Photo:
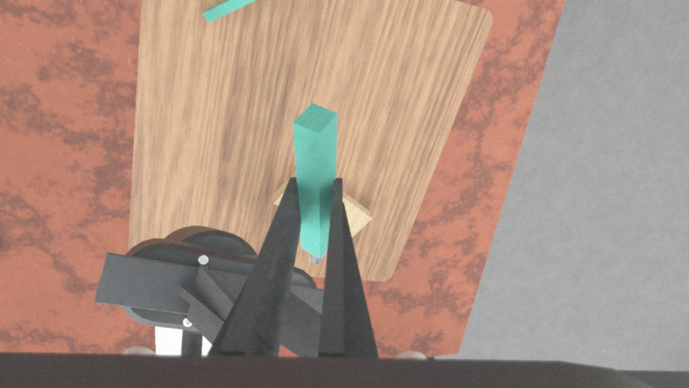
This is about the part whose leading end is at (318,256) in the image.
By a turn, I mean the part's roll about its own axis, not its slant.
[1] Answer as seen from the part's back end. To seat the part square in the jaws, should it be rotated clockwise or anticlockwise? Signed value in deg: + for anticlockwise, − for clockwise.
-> 30.6
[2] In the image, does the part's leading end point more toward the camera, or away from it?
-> away
